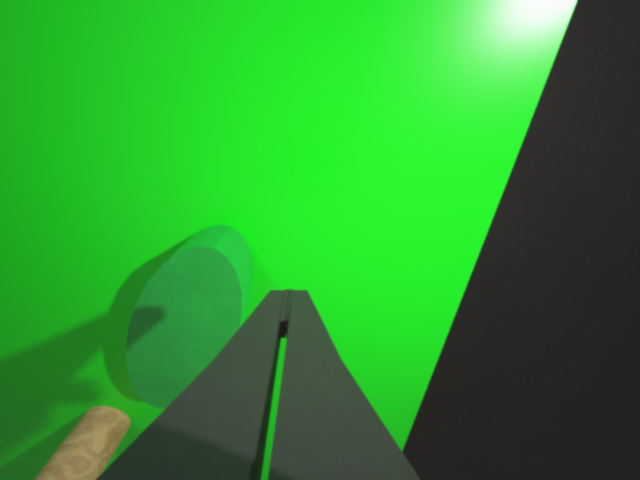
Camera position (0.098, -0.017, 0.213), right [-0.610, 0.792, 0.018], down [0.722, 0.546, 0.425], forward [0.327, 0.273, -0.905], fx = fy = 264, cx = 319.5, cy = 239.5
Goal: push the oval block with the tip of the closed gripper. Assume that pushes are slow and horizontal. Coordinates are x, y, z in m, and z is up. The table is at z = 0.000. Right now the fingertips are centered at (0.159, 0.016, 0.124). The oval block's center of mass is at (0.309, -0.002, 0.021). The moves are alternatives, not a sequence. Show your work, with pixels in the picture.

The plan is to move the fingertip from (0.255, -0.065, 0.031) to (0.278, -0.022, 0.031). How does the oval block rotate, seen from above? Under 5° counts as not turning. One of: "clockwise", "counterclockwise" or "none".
Center of mass: (191, 324)
Path: (142, 252) to (181, 298)
Looking along the push, its line passes 0.017 m left of the center of mass.
Pushing on the left turns it clockwise.
Answer: clockwise

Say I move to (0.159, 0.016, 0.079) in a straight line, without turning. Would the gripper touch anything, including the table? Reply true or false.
Path of the gripper's tip: (289, 297) to (296, 248)
Height above the table: 0.124 m to 0.079 m
Nothing is in the way.
Answer: false

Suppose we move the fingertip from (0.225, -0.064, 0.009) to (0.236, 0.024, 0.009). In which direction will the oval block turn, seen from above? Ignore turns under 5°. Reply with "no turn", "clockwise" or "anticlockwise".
Center of mass: (191, 324)
Path: (173, 214) to (259, 277)
Looking along the push, its line passes 0.076 m left of the center of mass.
Pushing on the left turns it clockwise.
Answer: clockwise

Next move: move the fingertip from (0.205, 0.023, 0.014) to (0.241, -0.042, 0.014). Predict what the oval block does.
Center of mass: (191, 324)
Path: (276, 256) to (187, 245)
Looking along the push, its line passes 0.080 m right of the center of mass.
Pushing on the right turns it counterclockwise.
Answer: It slides, and turns counterclockwise by about 30° (seen from above).

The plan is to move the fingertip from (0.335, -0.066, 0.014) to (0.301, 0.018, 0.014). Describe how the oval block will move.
Center of mass: (191, 324)
Path: (119, 303) to (217, 322)
The line of the push goes through the center of mass.
That leaves almost no lever to turn it.
Answer: It slides along with almost no turn.

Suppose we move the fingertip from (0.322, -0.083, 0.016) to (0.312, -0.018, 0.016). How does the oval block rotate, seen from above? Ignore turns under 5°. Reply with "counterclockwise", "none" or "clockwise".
Center of mass: (191, 324)
Path: (103, 286) to (176, 313)
The line of the push goes through the center of mass.
That leaves almost no lever to turn it.
Answer: none
